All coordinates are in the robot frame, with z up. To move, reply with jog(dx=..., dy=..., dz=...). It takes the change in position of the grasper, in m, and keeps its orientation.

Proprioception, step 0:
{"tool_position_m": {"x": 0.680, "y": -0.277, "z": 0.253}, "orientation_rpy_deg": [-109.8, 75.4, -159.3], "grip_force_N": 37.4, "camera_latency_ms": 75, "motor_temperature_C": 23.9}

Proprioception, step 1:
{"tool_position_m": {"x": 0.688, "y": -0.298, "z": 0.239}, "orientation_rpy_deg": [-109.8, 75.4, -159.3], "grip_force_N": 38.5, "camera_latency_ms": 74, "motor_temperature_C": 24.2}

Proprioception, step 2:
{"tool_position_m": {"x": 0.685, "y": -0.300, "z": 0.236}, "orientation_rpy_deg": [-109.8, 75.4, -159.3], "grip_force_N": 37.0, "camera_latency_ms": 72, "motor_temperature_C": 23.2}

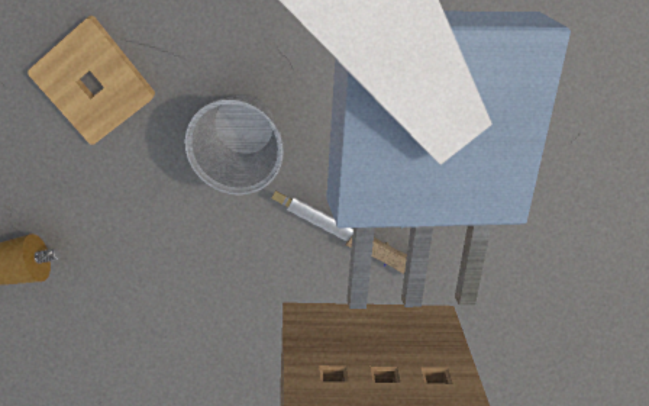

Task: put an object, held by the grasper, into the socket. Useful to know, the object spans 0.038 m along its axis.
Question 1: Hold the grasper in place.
jog(dx=0.000, dy=0.000, dz=0.000)
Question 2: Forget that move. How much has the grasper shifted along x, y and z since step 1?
{"x": -0.003, "y": -0.002, "z": -0.003}
